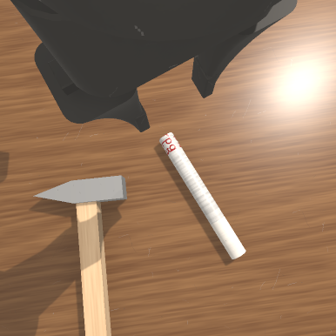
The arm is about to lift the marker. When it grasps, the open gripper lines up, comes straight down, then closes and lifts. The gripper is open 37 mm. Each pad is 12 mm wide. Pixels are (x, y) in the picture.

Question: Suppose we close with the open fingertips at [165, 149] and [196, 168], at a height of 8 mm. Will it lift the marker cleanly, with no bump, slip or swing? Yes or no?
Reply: No
